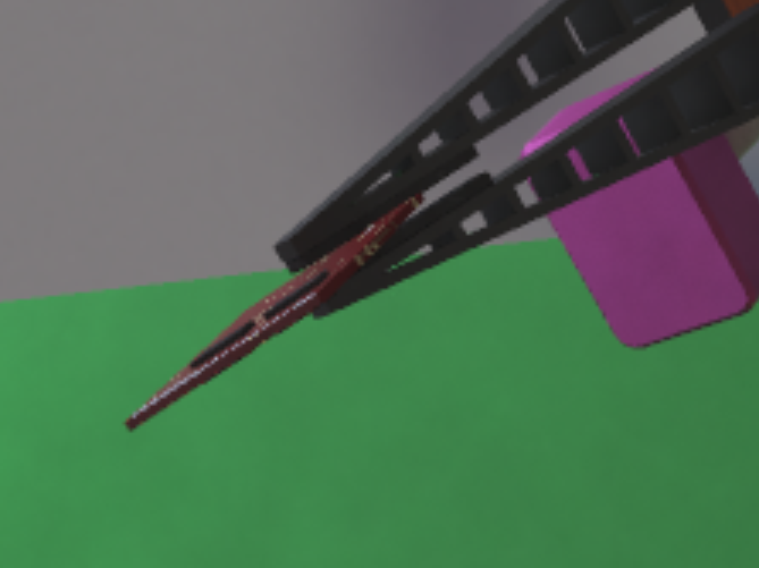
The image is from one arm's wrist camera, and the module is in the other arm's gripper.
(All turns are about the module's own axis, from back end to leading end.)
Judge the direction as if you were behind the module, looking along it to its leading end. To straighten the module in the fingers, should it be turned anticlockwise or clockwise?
anticlockwise
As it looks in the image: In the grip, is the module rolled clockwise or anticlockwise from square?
anticlockwise
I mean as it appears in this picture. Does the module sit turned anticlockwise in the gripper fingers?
yes
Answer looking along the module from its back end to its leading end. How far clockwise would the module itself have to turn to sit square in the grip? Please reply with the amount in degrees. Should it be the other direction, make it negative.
-6
